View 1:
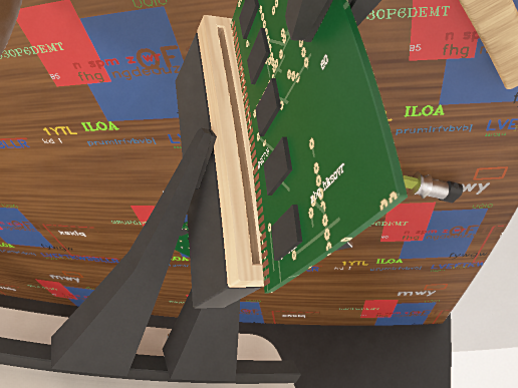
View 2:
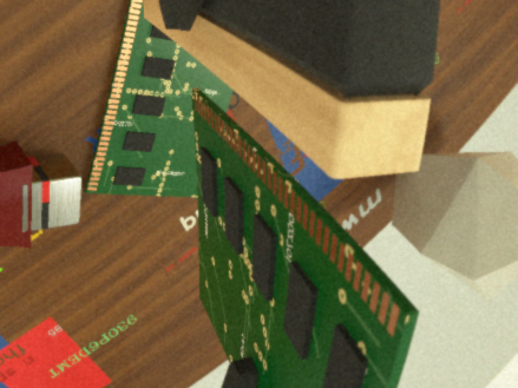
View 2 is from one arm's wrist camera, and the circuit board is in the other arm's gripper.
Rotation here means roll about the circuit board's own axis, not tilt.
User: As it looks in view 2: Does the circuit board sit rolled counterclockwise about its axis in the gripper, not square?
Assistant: yes
